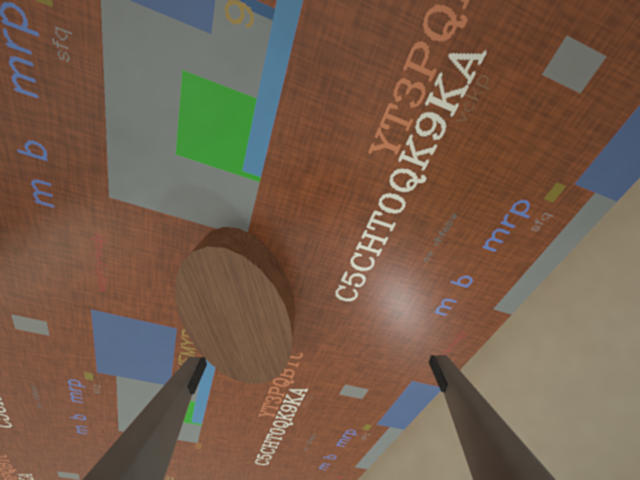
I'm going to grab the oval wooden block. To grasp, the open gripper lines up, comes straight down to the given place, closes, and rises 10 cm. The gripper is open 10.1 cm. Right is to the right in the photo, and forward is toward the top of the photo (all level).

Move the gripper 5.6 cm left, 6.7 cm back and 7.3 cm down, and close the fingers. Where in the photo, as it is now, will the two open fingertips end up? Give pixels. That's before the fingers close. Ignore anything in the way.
(189, 335) and (311, 335)

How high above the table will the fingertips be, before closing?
0.7 cm

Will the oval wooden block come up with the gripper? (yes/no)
yes
